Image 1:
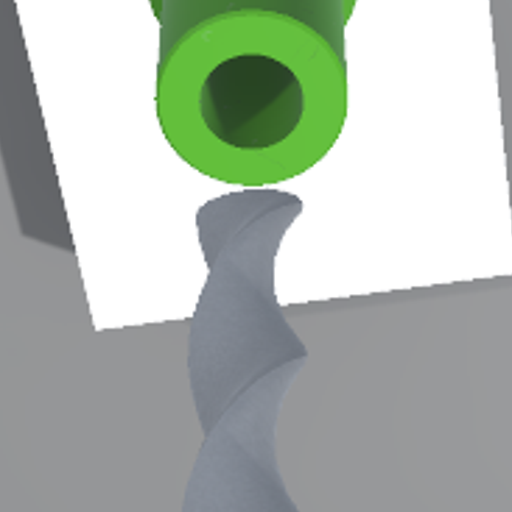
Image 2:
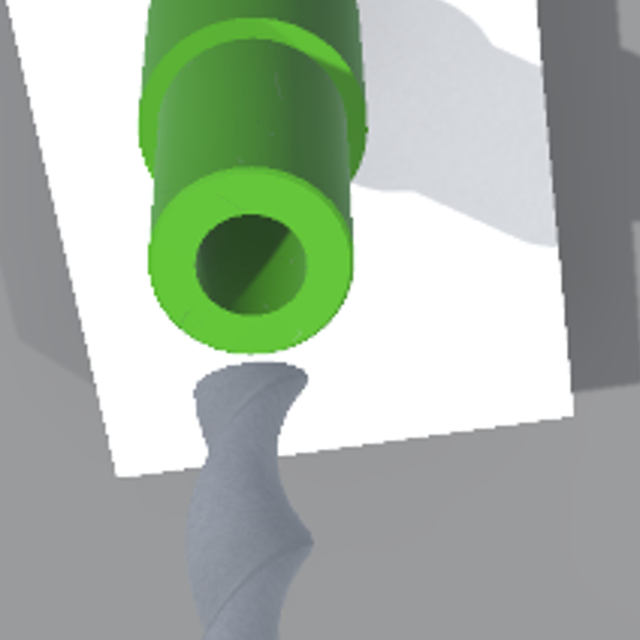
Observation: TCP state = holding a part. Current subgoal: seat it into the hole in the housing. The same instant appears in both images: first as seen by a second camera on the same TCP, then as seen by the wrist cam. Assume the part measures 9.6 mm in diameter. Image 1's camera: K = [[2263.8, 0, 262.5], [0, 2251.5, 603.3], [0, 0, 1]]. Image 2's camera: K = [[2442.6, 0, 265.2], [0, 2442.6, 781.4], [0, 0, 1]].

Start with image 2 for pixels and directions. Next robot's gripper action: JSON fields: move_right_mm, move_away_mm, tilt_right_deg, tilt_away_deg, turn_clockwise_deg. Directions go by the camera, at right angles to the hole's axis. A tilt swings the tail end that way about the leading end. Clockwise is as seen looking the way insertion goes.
{"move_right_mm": -0.1, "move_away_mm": 0.0, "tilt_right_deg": 0, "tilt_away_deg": 0, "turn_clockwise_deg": 0}
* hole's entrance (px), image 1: (251, 102)
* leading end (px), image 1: (249, 211)
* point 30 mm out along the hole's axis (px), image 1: (250, 266)
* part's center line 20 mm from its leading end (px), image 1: (248, 334)
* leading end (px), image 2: (251, 384)
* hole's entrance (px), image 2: (251, 265)
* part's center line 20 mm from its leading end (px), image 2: (250, 519)
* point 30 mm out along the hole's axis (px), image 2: (249, 445)
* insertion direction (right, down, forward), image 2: [0.00, -0.63, 0.77]
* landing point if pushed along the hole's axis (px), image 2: (252, 265)
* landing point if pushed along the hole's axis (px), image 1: (250, 102)
